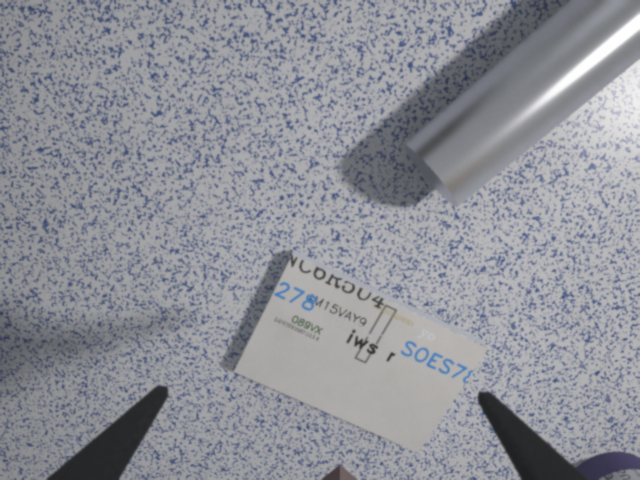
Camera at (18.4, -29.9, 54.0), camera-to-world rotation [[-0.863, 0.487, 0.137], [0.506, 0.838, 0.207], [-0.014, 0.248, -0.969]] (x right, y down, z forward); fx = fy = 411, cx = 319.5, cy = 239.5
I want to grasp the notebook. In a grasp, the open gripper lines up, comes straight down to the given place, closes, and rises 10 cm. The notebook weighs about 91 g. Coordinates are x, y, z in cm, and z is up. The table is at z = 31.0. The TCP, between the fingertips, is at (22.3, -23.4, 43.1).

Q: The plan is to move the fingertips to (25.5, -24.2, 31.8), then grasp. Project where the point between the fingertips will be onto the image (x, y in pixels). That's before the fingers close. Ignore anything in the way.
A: (269, 286)

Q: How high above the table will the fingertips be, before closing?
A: 0.8 cm

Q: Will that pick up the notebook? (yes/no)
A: no
